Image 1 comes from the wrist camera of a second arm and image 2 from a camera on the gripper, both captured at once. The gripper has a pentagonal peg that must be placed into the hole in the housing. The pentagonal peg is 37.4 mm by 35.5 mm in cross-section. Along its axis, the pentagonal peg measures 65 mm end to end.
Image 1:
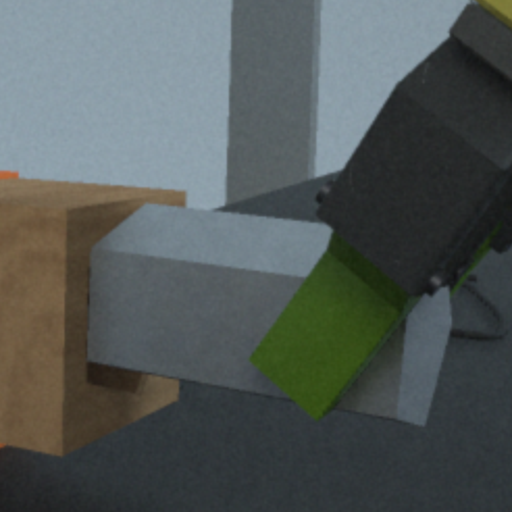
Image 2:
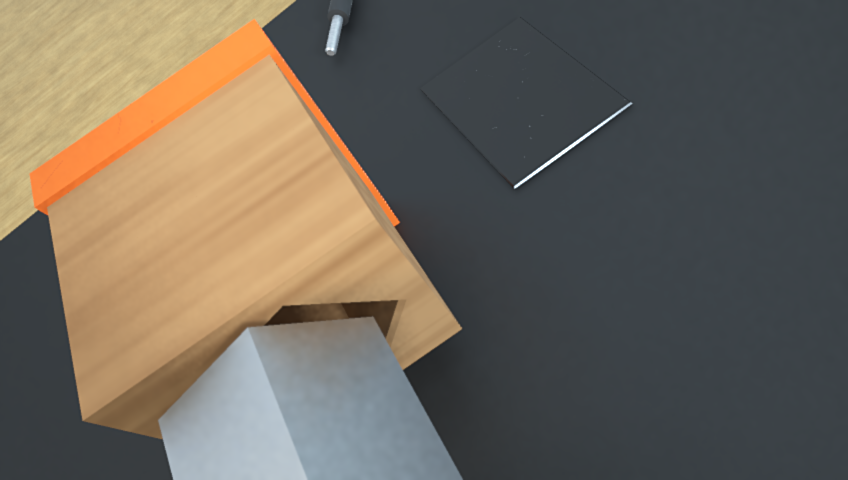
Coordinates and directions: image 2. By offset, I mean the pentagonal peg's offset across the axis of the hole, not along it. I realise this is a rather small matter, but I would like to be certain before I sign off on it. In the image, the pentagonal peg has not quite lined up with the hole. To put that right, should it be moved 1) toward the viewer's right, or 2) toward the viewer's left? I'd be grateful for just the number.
1
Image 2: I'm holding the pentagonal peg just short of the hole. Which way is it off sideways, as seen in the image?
Left.
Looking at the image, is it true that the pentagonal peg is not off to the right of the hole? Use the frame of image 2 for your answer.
Yes
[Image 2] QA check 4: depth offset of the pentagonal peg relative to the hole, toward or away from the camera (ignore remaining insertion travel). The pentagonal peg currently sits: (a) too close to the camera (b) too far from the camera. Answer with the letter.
a
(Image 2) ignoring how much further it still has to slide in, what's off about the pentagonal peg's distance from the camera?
it's too close
